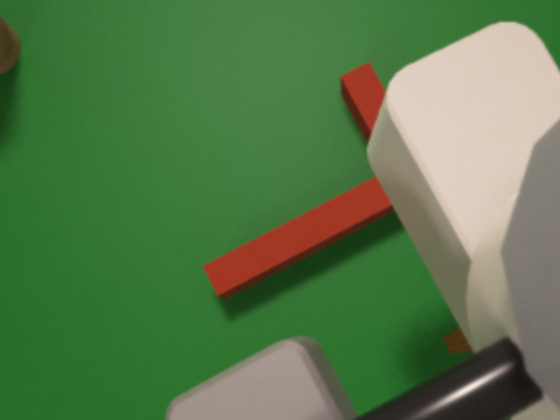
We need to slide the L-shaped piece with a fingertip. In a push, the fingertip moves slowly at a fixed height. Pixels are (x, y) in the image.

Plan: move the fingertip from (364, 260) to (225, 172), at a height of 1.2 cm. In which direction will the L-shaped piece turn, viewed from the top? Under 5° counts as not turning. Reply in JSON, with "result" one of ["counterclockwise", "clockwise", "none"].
{"result": "clockwise"}
